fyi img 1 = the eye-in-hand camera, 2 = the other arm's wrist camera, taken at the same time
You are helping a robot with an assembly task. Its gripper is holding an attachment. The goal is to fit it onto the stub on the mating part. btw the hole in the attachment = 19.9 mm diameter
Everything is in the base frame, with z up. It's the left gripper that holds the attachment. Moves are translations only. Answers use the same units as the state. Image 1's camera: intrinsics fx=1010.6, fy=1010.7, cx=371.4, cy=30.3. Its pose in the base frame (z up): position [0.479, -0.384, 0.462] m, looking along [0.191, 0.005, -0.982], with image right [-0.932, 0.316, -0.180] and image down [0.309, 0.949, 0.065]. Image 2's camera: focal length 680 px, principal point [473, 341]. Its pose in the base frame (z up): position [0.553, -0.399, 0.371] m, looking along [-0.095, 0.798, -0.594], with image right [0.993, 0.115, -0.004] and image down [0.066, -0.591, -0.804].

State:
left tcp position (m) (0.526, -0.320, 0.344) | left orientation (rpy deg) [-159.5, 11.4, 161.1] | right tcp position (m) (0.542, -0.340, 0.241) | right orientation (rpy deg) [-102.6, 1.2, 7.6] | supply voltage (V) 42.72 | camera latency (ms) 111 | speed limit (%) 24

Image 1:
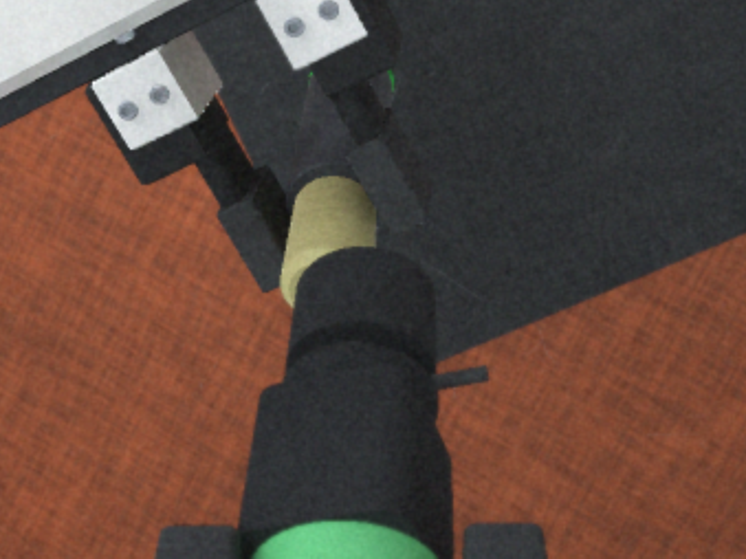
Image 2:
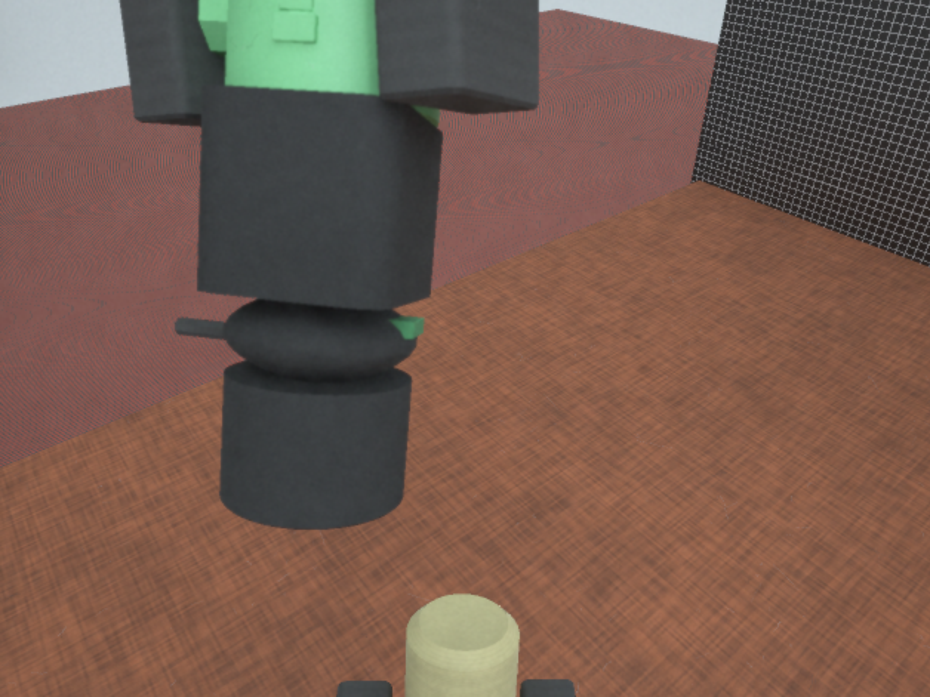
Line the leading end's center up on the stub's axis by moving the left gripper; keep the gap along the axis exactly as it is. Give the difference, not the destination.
(0.018, 0.018, -0.008)
